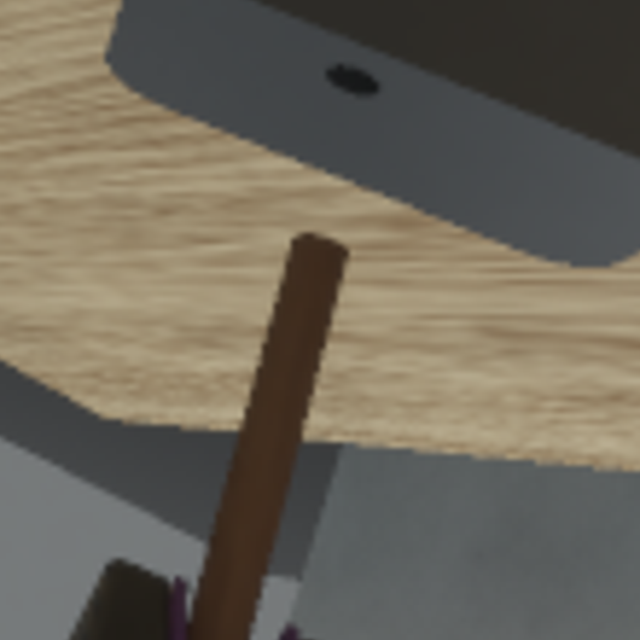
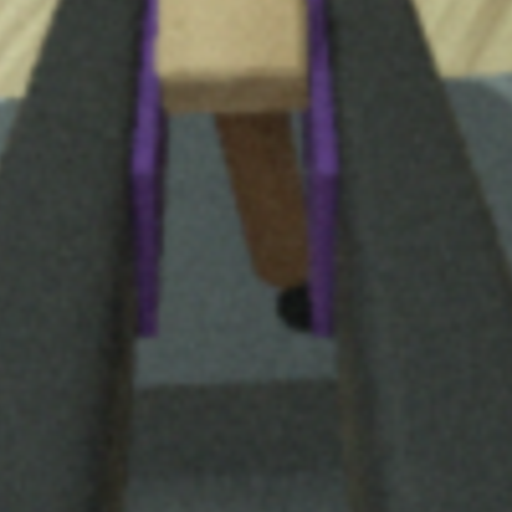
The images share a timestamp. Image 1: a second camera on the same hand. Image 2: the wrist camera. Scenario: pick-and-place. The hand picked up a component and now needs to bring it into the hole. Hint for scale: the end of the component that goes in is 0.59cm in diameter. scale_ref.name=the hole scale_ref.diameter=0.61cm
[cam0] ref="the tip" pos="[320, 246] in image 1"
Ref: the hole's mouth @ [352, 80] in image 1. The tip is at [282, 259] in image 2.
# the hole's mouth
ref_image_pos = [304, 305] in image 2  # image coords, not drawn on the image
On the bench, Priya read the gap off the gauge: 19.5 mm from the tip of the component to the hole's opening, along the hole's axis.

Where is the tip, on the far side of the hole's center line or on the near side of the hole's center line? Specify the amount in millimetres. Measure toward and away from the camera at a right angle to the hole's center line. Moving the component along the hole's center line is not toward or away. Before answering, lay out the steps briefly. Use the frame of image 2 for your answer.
Image 2: tip at [282, 259], hole at [304, 305]
Image 1: tip at [320, 246], hole at [352, 80]
Let g be the gap along the axis, d the offset away from image 2's camera, and s the offset to the right in image 2
s ≈ -2.0 mm
In image 2 it looks 4.5 mm out along the axis: 0.32 g + 0.95 d + 0.01 s = 4.5
In image 1 it looks 16.8 mm out along the axis: 0.89 g + 0.44 d - 0.08 s = 16.8
Solving: g = 19.6 mm, d = -1.8 mm
Answer: Near side, 1.8 mm
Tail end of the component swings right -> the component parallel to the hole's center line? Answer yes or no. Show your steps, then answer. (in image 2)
Tip at [282, 259]
50 mm back along its center line: [238, 51]
If it were straight, that would be at [271, 19]
The difference has a component of 33.8 px left
At about 14.12 px/mm, that's 33.8 / 14.12 = 2.4 mm
Its tail end leans asin(2.4 / 50) = 3° that way, so its tip points right
Answer: Yes
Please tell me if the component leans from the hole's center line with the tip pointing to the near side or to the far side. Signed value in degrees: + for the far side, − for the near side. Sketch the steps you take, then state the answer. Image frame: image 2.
Tip at [282, 259]
50 mm back along its center line: [238, 51]
If it were straight, that would be at [271, 19]
The difference has a component of 30.4 px to the near side
At about 12.34 px/mm, that's 30.4 / 12.34 = 2.5 mm
Its tail end leans asin(2.5 / 50) = 3° that way, so its tip points to the far side
Answer: 3
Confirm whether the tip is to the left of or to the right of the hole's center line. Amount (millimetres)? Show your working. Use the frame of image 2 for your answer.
Tip at [282, 259], hole at [304, 305]
Gap along the axis ≈ 19.5 mm
Pushed straight in, it lands at [285, 322]
Its miss has a component of 19.7 px left
Scale that way ≈ 9.72 px/mm
Offset = 19.7 / 9.72 = 2.0 mm
Answer: Left, 2.0 mm
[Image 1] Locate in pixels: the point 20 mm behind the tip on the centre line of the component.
[270, 435]
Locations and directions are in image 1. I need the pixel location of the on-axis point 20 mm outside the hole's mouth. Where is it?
[295, 248]
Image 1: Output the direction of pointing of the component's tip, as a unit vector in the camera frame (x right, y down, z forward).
[0.26, -0.87, 0.42]
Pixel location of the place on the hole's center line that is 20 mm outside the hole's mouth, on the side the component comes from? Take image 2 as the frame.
[303, 238]
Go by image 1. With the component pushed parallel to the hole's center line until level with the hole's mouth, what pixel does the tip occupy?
[375, 81]
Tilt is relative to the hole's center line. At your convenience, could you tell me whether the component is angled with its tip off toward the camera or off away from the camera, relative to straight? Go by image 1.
Away
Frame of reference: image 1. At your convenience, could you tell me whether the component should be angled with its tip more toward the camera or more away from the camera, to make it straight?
Toward
